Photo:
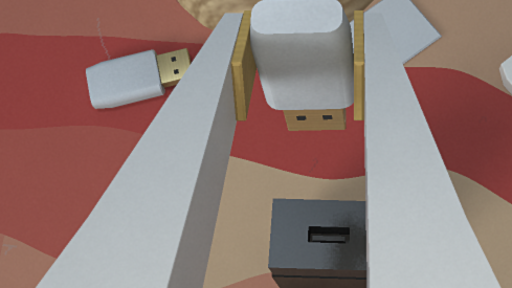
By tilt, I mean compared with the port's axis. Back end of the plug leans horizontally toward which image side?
Left
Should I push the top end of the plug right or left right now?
Right
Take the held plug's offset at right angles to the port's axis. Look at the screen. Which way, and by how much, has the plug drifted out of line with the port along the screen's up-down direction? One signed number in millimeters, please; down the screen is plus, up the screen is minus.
-10 mm
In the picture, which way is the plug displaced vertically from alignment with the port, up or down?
Up
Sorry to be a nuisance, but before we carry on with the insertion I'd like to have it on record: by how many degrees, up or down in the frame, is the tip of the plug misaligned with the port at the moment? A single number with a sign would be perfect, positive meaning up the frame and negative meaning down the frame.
-10°
